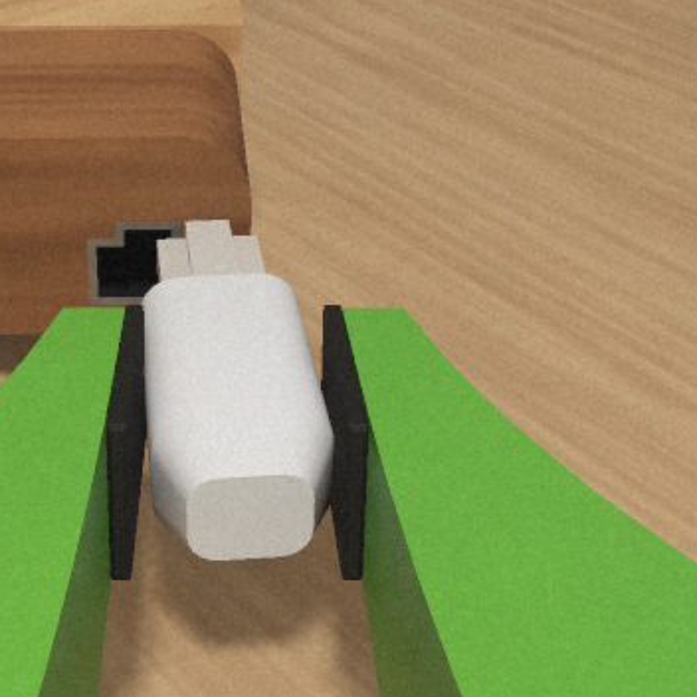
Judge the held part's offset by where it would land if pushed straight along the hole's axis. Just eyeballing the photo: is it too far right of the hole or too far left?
It's too far right.
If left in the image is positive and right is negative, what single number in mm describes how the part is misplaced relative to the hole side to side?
-6.9 mm
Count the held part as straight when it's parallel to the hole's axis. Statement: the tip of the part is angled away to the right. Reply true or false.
false
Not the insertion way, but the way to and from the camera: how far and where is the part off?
2.3 mm too close to the camera
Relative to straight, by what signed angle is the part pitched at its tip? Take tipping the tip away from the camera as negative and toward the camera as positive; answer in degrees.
-2°
